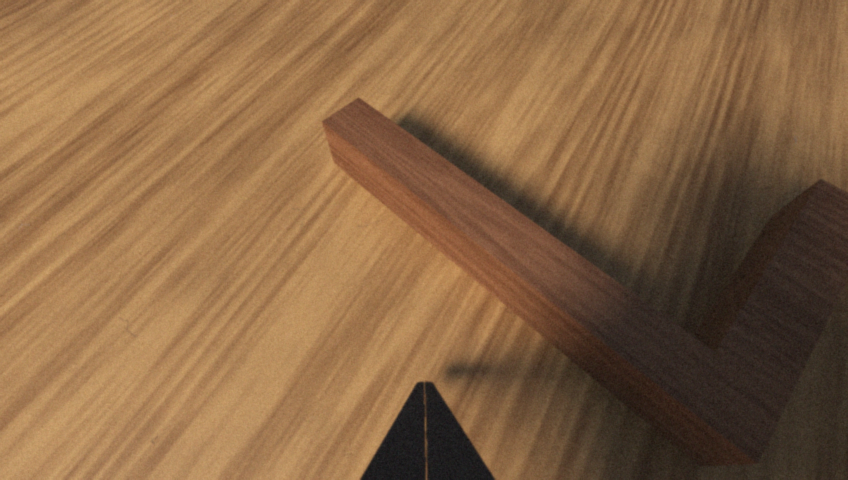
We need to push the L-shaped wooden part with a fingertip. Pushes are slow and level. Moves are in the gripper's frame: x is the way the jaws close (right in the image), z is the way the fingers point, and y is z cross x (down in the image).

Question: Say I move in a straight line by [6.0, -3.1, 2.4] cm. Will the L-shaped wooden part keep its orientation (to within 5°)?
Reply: Yes
